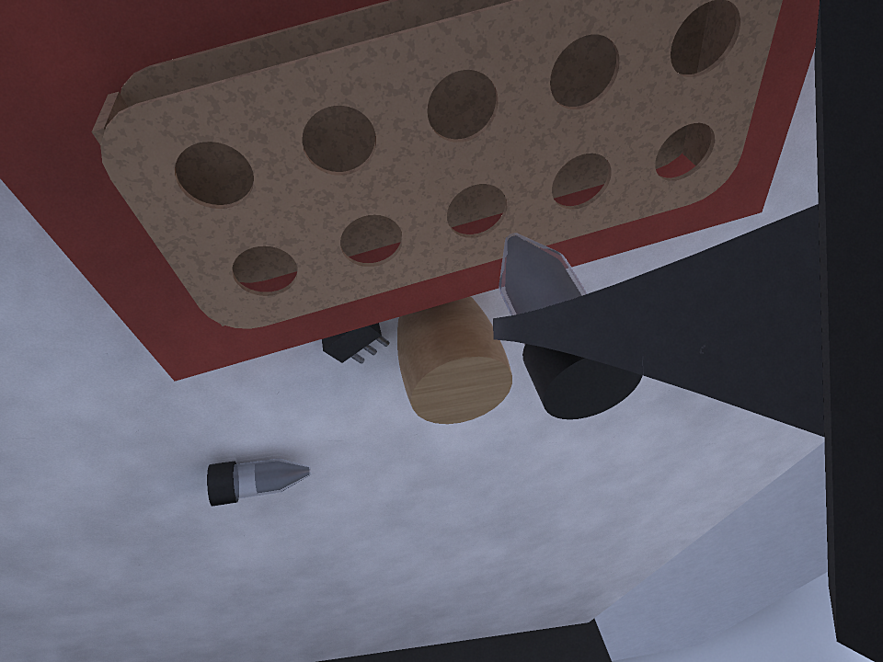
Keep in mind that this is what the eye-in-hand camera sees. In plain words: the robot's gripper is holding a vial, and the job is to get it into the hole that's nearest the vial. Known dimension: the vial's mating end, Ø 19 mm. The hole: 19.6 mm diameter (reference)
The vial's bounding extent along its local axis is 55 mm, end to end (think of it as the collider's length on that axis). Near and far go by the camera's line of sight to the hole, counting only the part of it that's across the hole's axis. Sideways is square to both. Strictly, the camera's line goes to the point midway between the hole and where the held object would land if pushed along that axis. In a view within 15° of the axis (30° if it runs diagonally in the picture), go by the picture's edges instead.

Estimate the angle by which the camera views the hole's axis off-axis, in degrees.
38
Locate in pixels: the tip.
(512, 239)
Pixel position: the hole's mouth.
(477, 211)
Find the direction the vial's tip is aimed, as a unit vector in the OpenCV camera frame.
[-0.22, -0.70, 0.68]
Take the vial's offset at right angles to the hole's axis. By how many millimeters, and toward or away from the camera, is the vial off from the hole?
1 mm toward the camera.
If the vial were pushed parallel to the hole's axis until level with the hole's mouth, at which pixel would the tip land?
(491, 200)
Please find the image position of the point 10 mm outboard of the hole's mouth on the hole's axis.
(486, 230)
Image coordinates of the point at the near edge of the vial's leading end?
(510, 234)
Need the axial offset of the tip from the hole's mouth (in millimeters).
21
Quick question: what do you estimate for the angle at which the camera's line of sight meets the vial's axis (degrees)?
42
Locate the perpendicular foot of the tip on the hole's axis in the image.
(497, 251)
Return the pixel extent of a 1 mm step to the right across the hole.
3.3
